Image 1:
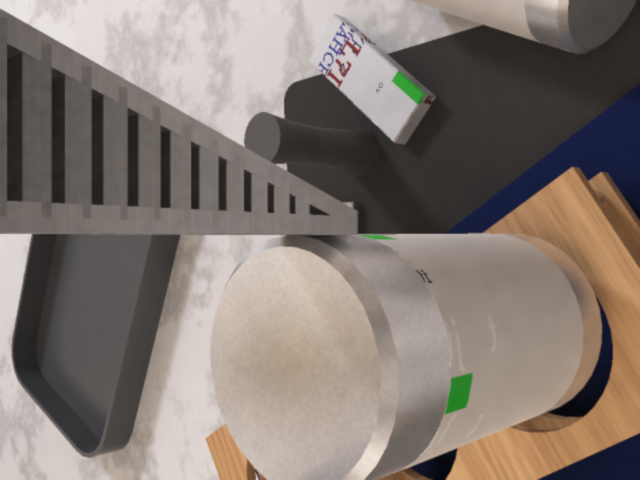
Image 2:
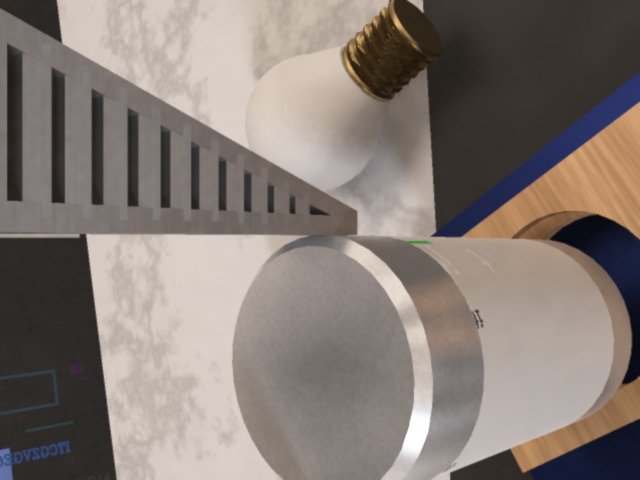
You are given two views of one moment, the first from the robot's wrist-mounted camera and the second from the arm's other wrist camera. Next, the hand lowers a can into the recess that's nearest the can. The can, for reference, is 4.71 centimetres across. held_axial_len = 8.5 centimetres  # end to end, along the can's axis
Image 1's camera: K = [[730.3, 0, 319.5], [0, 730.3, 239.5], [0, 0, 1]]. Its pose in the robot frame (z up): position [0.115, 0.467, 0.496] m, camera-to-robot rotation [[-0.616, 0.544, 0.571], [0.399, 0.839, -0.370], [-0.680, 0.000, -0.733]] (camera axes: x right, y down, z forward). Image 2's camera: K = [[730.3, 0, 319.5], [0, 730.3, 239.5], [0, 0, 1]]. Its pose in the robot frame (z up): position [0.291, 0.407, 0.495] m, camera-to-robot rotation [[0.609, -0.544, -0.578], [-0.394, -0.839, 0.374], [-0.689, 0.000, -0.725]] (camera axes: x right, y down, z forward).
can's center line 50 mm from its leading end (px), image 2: (428, 350)

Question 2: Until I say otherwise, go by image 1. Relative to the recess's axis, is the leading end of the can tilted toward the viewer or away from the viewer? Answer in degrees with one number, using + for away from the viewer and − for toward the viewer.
-0.3

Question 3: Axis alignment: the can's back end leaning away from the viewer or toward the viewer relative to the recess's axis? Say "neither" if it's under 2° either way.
neither
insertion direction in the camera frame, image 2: [0.69, 0.00, 0.73]
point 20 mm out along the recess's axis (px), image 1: (487, 350)
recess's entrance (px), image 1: (524, 342)
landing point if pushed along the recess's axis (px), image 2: (559, 327)

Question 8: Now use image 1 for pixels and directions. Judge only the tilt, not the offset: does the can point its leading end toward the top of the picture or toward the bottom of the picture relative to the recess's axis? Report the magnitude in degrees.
up, 0.5°
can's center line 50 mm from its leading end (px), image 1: (402, 344)
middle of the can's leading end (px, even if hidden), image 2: (541, 331)
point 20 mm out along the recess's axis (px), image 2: (534, 308)

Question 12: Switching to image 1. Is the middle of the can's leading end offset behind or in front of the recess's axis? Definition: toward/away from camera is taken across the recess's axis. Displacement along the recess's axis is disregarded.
in front

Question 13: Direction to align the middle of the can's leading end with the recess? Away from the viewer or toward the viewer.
away

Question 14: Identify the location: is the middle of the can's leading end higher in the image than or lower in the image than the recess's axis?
higher

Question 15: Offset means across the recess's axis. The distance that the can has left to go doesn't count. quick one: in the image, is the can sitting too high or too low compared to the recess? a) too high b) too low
a
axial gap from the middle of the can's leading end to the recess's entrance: 10.5 mm
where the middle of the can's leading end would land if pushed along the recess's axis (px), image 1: (534, 319)
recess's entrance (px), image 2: (570, 303)
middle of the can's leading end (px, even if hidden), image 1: (516, 322)
